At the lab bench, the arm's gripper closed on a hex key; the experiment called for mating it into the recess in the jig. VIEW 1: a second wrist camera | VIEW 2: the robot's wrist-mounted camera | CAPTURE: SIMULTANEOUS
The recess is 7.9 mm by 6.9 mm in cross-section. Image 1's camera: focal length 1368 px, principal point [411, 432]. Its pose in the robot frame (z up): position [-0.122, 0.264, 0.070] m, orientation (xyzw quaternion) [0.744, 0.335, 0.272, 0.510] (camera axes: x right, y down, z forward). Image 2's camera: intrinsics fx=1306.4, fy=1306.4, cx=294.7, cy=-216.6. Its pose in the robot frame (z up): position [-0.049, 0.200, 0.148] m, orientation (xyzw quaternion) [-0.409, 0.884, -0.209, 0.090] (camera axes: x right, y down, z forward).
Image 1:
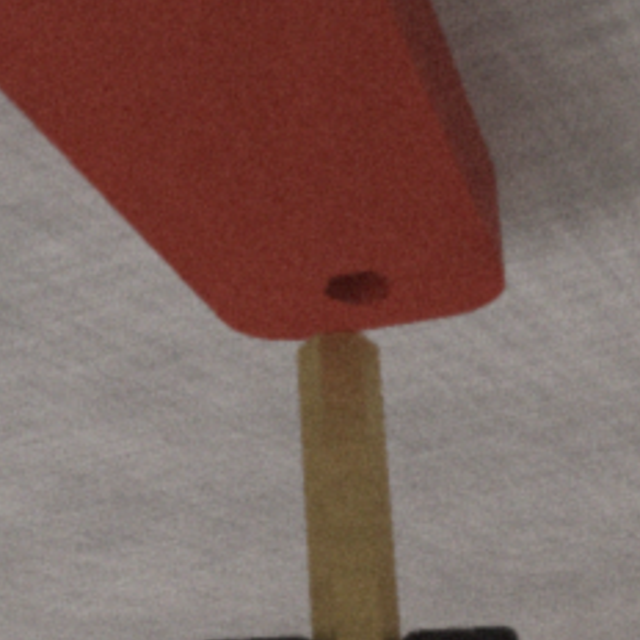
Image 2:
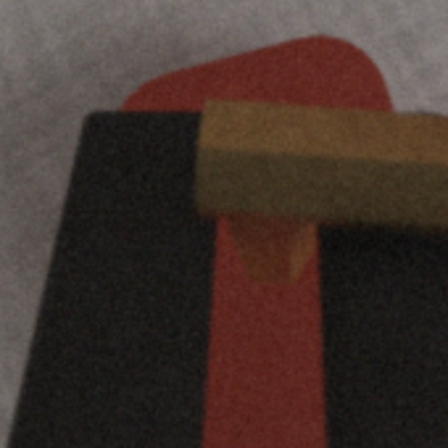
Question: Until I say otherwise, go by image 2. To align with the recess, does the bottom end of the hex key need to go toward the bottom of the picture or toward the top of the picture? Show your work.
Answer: Tip at [274, 247], recess at [250, 151]
Gap along the axis ≈ 10.2 mm
Pushed straight in, it lands at [274, 260]
Its miss has a component of 108.6 px toward the bottom of the picture
Scale that way ≈ 10.35 px/mm
Offset = 108.6 / 10.35 = 10.5 mm
Final answer: up

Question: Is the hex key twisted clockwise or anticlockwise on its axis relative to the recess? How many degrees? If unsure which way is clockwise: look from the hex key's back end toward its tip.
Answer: 19° clockwise

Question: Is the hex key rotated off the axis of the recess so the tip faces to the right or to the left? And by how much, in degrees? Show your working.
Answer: Tip at [274, 247]
30 mm back along its center line: [267, 198]
If it were straight, that would be at [273, 194]
The difference has a component of 6.2 px to the left
At about 14.09 px/mm, that's 6.2 / 14.09 = 0.4 mm
Its back end leans asin(0.4 / 30) = 1° that way, so its tip points to the right
Final answer: 1° right

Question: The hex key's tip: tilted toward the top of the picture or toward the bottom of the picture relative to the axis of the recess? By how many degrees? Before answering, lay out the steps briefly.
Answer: Tip at [274, 247]
30 mm back along its center line: [267, 198]
If it were straight, that would be at [273, 194]
The difference has a component of 4.6 px toward the bottom of the picture
At about 14.6 px/mm, that's 4.6 / 14.6 = 0.3 mm
Its back end leans asin(0.3 / 30) = 1° that way, so its tip points toward the top of the picture
Final answer: 1° up
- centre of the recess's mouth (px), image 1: [360, 288]
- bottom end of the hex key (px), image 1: [337, 343]
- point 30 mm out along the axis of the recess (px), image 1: [377, 587]
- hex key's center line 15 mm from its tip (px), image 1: [348, 505]
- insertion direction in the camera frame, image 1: [-0.06, -0.94, 0.33]
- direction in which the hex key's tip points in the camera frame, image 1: [-0.08, -0.94, 0.34]
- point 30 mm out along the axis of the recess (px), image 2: [244, 81]
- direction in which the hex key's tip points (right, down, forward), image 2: [0.00, 0.43, 0.90]
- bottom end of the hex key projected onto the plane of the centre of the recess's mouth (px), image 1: [332, 239]

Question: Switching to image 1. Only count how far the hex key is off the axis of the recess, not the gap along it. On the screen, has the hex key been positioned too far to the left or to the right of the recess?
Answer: It has been positioned too far to the left.

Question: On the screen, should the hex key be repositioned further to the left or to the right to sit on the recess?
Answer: It should be repositioned further to the right.
